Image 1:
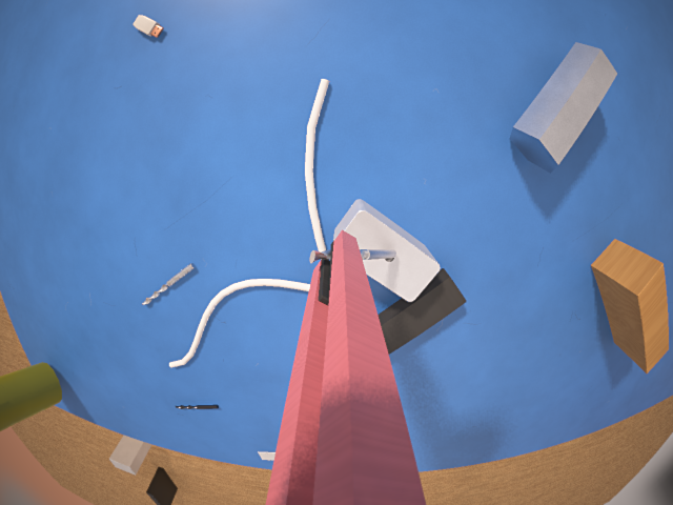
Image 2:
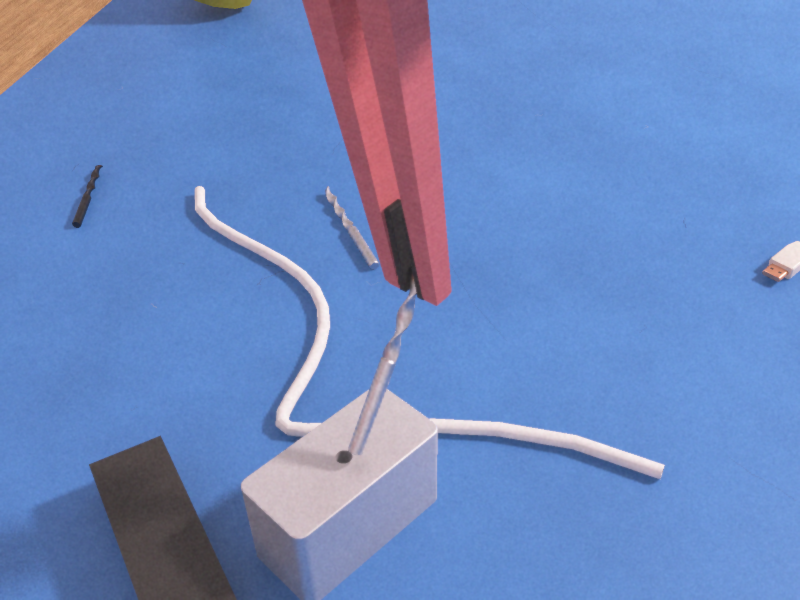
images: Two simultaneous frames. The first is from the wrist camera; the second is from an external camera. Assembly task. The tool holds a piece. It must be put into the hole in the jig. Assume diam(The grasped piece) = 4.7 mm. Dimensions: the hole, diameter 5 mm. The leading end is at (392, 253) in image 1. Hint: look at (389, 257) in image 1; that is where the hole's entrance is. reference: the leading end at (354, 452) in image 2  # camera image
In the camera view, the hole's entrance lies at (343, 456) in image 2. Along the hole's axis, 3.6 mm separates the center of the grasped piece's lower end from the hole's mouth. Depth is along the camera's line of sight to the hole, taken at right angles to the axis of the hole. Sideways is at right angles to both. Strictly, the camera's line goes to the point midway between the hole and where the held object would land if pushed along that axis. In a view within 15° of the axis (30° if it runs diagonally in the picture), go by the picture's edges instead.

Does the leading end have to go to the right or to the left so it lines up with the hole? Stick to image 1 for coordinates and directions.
Left
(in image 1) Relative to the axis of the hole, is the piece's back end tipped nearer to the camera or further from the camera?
Nearer
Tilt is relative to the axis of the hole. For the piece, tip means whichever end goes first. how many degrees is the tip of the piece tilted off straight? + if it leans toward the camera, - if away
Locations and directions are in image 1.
-30°
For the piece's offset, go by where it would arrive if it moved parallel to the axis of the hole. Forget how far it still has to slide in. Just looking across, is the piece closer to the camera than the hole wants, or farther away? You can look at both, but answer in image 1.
closer
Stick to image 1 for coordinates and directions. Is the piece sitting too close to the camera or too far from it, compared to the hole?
Too close
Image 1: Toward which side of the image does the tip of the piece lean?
Right
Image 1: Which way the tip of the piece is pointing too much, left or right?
It points too much to the right.
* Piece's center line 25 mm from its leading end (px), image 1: (369, 254)
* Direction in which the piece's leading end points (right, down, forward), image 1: [0.57, -0.01, 0.82]
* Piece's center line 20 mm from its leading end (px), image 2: (377, 389)
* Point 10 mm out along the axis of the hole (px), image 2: (341, 434)
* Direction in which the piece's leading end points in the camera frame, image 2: [-0.34, 0.93, 0.15]
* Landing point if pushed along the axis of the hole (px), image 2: (355, 460)
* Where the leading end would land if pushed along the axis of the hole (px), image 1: (391, 251)
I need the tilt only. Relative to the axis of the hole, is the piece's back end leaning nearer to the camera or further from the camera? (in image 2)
Further
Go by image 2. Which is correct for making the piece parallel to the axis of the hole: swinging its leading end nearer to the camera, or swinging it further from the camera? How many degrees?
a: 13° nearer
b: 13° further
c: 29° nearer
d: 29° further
d
